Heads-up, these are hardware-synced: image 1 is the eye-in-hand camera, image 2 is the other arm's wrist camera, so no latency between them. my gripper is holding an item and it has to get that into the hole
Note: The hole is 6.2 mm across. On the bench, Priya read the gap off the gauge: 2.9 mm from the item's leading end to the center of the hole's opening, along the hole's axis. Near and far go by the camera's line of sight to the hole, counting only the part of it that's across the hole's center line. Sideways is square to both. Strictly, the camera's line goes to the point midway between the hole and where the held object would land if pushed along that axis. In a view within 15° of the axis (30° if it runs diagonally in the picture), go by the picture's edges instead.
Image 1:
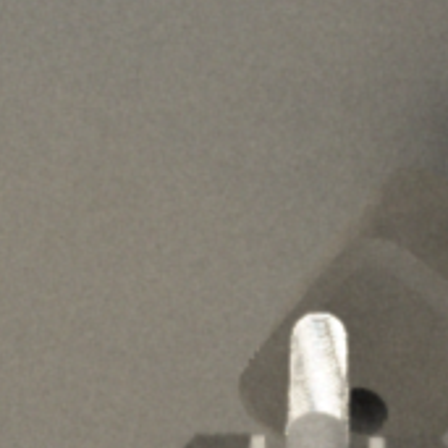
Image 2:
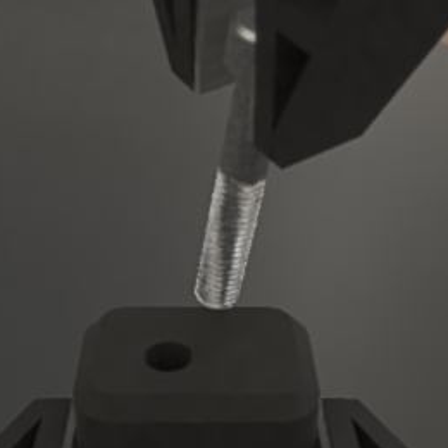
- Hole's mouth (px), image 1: x=361, y=411
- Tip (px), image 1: x=319, y=336
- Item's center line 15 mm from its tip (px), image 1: x=318, y=404
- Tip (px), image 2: x=216, y=295
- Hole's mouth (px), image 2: x=168, y=356
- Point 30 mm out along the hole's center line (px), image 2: x=164, y=135
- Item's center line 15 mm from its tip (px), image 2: x=234, y=208
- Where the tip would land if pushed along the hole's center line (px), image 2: x=216, y=312
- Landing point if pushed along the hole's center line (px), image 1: x=325, y=324

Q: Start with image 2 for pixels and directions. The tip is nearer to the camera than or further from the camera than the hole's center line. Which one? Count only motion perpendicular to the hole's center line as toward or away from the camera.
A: Further

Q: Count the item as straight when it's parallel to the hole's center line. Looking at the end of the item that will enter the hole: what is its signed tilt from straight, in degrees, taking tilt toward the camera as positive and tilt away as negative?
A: -11°

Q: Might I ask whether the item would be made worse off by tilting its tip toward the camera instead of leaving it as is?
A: No

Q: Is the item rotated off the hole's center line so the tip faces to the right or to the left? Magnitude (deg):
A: 8 degrees left

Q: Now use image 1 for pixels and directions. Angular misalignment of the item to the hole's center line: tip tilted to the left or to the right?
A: Left

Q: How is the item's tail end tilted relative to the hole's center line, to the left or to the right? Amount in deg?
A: 13 degrees right
